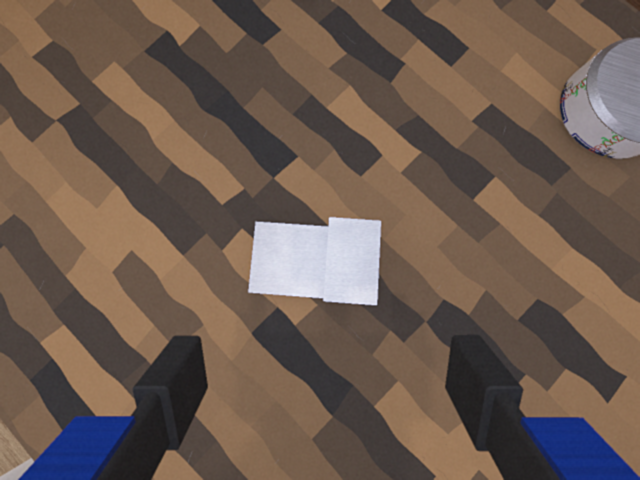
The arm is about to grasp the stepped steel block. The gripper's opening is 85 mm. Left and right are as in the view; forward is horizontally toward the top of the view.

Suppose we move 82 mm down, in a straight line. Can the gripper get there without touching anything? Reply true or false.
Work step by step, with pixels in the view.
Path of the gripper's tip: (325, 362) to (325, 327)
Height above the table: 131 mm to 49 mm
Nothing is in the way.
Answer: true

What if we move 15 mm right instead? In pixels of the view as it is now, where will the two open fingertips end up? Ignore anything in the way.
(247, 361) and (490, 361)

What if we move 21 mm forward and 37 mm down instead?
(237, 297) and (414, 297)

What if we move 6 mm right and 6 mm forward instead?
(223, 346) and (464, 345)

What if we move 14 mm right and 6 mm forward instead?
(246, 344) and (488, 344)

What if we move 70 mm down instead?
(251, 330) and (398, 330)

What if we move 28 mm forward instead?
(209, 283) and (443, 282)

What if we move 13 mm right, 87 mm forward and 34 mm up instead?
(218, 70) and (524, 65)
